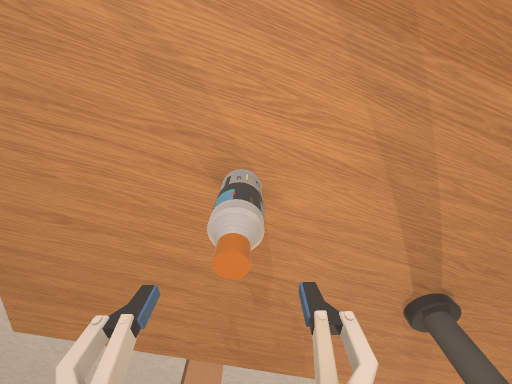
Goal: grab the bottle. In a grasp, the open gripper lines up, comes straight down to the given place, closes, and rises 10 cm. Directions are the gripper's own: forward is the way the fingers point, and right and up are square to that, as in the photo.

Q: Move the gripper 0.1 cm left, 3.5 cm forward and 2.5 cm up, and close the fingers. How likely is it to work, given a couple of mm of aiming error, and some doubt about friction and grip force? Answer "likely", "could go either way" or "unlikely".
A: unlikely
